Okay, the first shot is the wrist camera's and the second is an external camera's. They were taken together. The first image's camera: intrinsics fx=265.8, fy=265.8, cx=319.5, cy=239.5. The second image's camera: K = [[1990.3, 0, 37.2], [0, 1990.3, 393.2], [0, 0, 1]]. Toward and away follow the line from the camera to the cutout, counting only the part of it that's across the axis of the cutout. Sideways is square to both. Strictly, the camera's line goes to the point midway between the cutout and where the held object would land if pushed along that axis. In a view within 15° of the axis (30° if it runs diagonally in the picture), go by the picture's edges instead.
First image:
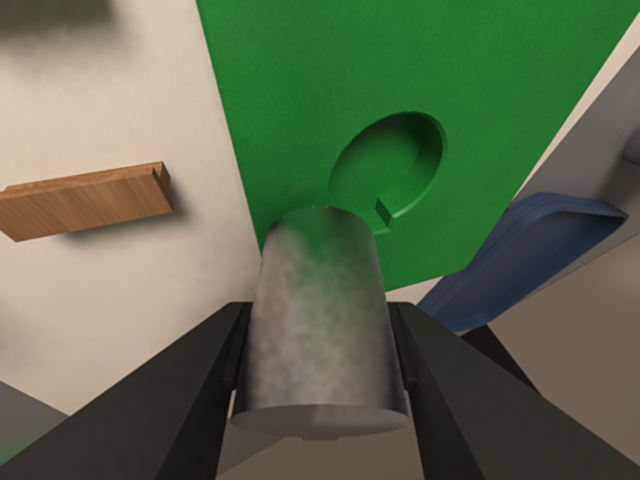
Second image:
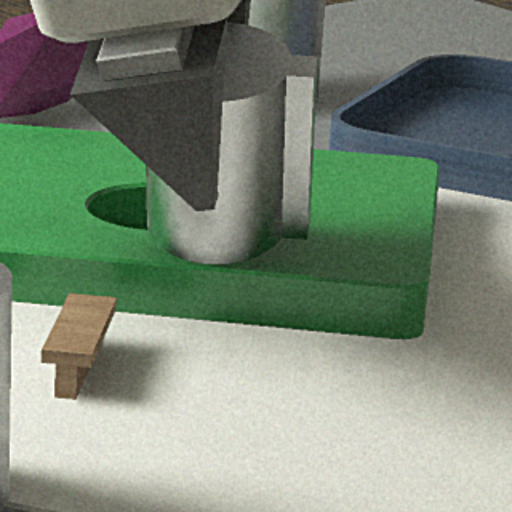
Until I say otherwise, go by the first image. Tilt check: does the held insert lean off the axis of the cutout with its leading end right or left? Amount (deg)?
Right, 15°
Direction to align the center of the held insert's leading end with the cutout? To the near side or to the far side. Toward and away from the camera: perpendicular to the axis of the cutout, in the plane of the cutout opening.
Near side
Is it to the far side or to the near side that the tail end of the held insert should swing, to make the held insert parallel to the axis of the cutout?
Far side
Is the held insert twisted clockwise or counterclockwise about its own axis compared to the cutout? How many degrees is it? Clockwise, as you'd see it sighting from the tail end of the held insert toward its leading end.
0°
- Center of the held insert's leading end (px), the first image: (320, 248)
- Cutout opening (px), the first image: (388, 177)
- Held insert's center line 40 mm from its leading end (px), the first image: (320, 381)
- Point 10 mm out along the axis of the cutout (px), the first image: (404, 197)
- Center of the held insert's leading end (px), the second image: (216, 221)
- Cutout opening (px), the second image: (157, 205)
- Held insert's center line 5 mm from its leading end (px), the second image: (216, 205)
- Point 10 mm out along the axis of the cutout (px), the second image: (158, 170)
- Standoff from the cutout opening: 5.4 mm
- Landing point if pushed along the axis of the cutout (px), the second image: (215, 241)
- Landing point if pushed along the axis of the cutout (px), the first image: (315, 236)
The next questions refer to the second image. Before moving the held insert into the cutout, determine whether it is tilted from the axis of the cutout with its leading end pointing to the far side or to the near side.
Far side
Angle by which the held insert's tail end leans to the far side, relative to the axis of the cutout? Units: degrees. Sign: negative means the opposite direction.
-17
